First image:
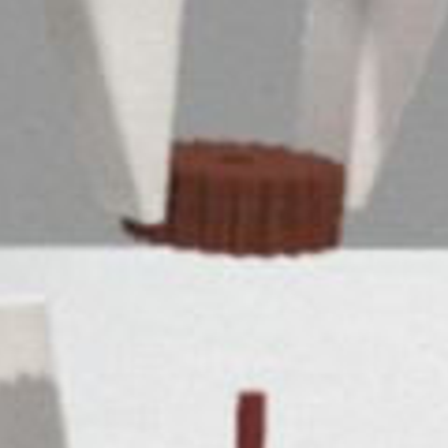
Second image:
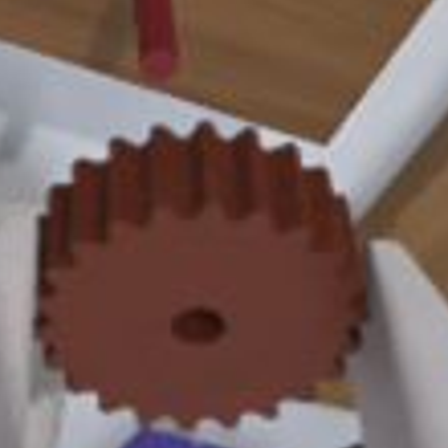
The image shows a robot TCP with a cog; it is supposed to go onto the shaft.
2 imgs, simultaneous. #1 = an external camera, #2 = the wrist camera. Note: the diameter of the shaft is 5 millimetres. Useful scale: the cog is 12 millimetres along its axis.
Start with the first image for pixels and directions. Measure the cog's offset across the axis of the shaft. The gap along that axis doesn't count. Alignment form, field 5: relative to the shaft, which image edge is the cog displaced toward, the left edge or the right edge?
Left edge
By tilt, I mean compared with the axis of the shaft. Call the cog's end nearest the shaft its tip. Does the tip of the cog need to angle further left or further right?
Further right
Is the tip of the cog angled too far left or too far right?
Too far left
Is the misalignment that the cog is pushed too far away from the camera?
Yes
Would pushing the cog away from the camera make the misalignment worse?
Yes
